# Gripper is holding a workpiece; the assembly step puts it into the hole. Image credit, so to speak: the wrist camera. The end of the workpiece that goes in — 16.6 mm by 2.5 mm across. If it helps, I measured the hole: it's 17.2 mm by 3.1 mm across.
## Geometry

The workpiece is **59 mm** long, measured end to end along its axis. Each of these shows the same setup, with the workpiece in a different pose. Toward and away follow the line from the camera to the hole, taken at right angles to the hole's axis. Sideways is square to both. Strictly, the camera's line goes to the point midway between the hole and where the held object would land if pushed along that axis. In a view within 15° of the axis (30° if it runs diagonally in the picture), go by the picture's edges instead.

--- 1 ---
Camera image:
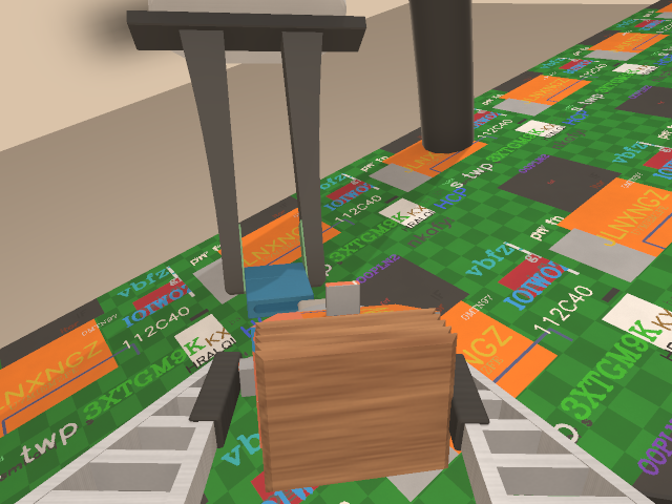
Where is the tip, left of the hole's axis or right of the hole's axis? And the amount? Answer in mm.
right, 13.3 mm
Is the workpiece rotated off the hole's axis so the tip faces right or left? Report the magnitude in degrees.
right, 2°
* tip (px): (323, 302)

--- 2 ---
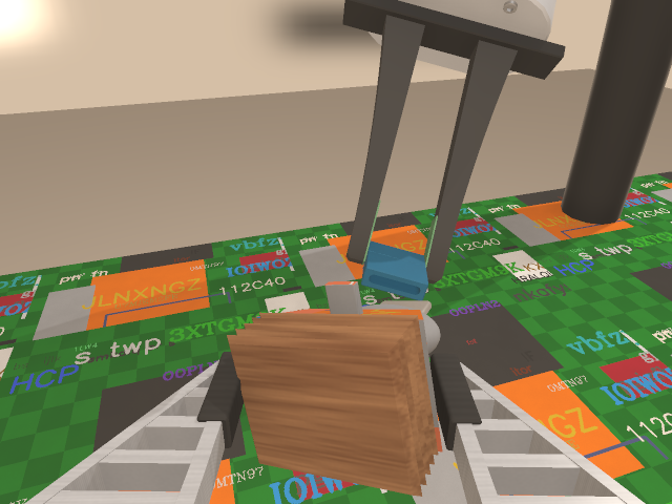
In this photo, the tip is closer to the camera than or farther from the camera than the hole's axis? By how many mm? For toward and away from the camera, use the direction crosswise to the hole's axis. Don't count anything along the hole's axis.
farther, 3.3 mm
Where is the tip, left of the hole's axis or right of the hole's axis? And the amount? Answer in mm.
right, 3.6 mm
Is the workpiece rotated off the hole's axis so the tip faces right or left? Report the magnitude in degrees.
right, 20°
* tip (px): (406, 304)

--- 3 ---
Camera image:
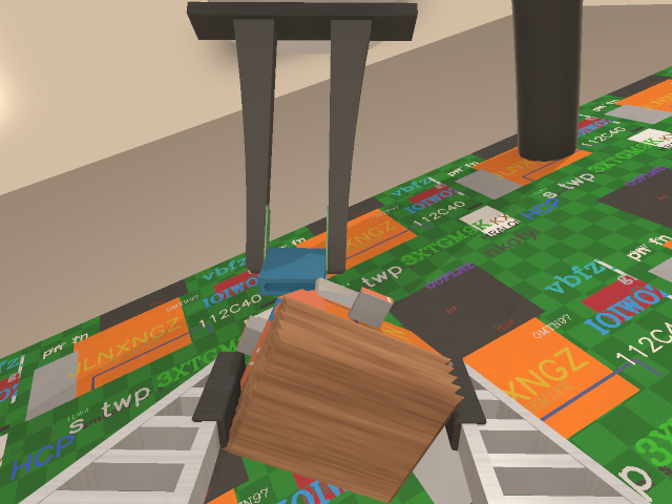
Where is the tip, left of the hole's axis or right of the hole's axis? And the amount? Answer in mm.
right, 15.5 mm
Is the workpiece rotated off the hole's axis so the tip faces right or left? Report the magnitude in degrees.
0°
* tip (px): (340, 288)

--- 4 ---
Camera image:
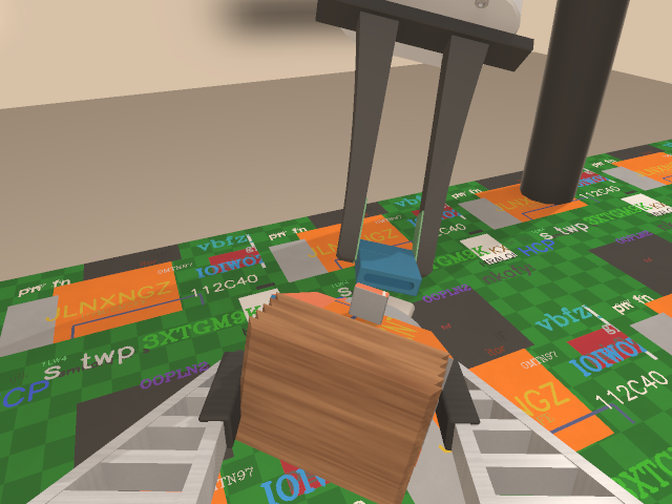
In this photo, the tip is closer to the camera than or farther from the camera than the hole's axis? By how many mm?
farther, 1.7 mm
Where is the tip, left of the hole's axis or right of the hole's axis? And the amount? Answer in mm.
left, 0.8 mm
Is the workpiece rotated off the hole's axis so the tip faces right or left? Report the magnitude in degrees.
right, 17°
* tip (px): (389, 299)

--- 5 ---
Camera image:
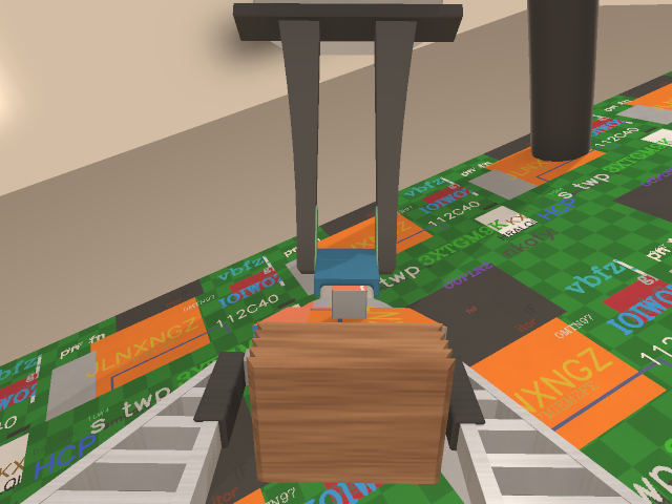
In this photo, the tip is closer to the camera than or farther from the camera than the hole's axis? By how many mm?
0.0 mm
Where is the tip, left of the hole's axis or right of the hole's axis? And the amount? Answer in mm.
0.0 mm
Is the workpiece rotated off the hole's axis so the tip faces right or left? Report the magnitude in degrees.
0°
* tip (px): (346, 288)

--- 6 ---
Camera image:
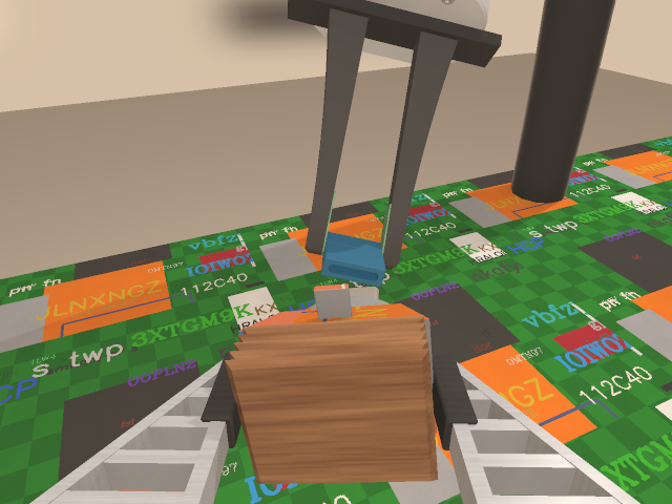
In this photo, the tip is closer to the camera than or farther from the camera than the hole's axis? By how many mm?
farther, 1.7 mm
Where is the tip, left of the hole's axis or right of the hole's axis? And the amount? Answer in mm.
left, 0.5 mm
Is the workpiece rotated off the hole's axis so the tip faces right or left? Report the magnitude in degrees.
right, 5°
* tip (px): (352, 291)

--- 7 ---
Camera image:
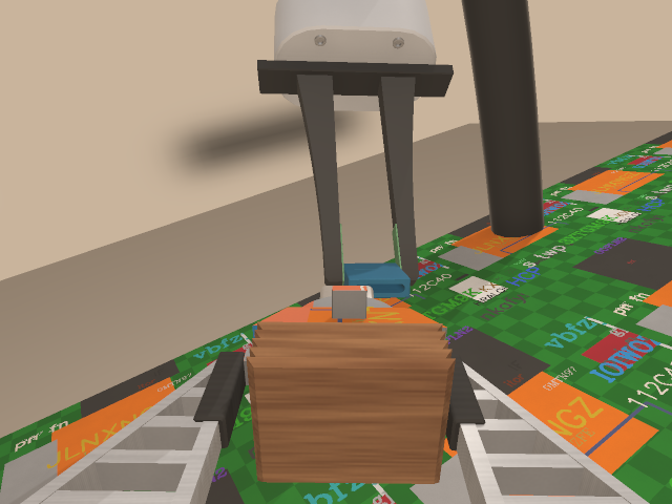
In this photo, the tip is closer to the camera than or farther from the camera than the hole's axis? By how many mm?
closer, 7.5 mm
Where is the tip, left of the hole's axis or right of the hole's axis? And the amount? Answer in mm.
left, 9.7 mm
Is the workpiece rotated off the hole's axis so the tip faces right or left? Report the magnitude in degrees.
right, 10°
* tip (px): (346, 288)

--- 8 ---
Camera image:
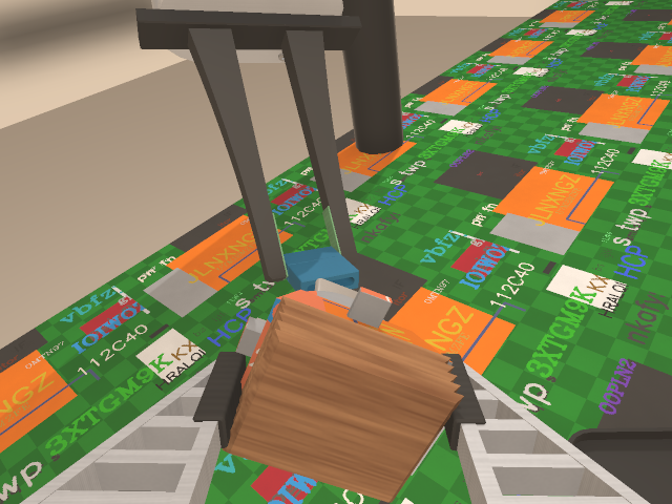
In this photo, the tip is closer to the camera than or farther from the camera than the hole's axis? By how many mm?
closer, 2.0 mm
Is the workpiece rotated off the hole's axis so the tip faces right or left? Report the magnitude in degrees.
right, 20°
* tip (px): (340, 288)
